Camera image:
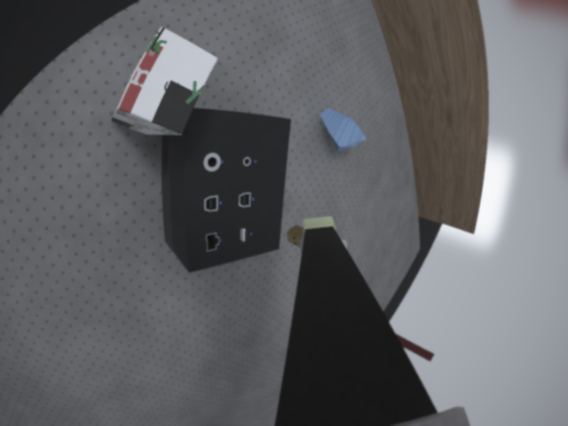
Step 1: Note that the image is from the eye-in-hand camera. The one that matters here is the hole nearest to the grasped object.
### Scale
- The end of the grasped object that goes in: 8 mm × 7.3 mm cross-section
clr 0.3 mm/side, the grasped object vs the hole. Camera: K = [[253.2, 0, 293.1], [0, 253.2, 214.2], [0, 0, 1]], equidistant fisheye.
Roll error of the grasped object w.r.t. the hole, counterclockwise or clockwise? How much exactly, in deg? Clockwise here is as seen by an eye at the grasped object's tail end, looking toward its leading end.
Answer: counterclockwise, 17 degrees

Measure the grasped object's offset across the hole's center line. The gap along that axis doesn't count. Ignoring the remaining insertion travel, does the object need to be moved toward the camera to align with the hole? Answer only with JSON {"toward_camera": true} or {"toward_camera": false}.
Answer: {"toward_camera": false}

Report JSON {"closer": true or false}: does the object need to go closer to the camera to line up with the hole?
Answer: {"closer": false}

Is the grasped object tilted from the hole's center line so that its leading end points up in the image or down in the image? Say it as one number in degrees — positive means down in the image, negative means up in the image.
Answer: 1

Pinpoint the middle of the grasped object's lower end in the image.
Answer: (291, 233)

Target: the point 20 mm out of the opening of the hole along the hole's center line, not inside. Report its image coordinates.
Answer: (260, 207)

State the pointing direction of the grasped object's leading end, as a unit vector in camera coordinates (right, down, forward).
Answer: [-0.70, -0.27, 0.67]

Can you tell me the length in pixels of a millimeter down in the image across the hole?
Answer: 1.4

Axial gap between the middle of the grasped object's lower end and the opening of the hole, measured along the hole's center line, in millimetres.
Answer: 58.2 mm

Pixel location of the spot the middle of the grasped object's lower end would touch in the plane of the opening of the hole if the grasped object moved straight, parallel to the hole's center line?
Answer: (236, 206)
